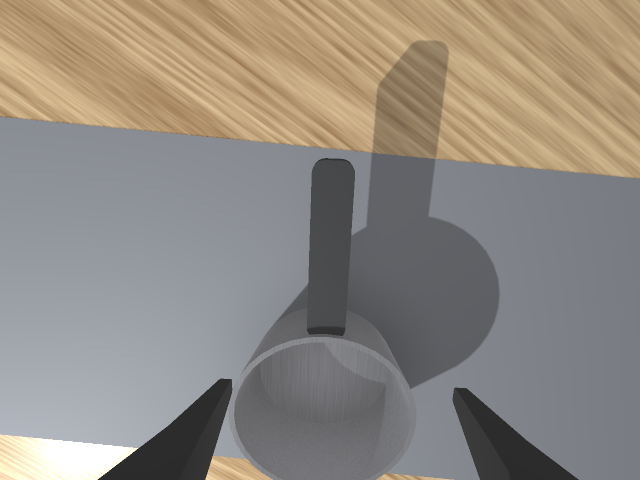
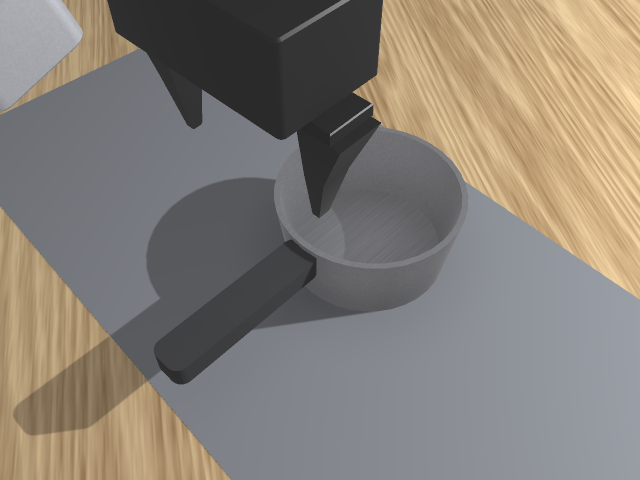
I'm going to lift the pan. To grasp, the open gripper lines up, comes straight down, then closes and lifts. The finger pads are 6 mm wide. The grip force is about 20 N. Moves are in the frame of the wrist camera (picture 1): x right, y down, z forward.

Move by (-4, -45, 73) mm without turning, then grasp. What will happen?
It swings in the fingers, since they grip too far from its center of mass.

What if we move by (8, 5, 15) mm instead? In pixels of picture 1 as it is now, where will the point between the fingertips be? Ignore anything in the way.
(360, 385)

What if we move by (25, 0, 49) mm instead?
(387, 348)

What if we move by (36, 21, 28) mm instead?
(420, 411)

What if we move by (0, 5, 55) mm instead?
(335, 355)
